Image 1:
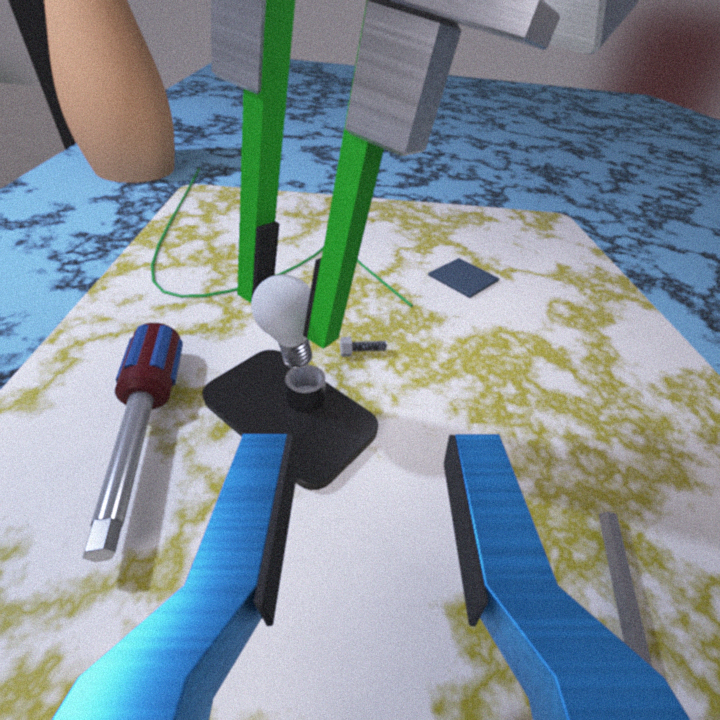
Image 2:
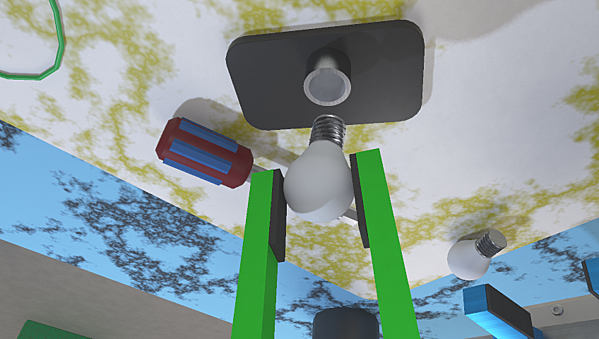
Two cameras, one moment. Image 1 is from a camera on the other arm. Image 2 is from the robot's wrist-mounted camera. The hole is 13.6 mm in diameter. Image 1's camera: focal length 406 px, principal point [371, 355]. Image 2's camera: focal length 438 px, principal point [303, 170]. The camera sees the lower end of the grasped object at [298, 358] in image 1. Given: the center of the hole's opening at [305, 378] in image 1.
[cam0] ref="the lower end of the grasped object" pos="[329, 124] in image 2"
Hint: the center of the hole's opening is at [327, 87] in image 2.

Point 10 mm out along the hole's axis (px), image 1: [305, 361]
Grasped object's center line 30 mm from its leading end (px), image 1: [282, 297]
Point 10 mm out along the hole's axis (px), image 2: [326, 105]
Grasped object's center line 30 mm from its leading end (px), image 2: [317, 197]
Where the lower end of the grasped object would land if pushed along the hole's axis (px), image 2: [331, 97]
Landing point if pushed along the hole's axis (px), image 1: [299, 384]

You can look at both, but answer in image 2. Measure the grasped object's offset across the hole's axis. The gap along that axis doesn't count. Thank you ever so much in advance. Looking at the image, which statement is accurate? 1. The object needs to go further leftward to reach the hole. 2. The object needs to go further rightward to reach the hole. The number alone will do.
1

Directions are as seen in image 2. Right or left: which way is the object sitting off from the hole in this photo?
right

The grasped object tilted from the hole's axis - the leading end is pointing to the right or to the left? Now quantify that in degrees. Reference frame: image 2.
Right, 5°

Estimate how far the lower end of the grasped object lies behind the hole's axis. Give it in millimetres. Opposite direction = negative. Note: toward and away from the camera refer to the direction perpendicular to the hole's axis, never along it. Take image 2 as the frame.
+4.4

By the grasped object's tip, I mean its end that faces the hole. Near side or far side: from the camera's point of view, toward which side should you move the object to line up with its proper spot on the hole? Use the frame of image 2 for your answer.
Near side

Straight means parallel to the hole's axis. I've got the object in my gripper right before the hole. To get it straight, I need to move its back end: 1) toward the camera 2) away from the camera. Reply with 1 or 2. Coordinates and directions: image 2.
1

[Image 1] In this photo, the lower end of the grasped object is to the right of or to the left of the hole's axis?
Left

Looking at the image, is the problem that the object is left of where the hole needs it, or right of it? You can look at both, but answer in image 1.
It's left of it.
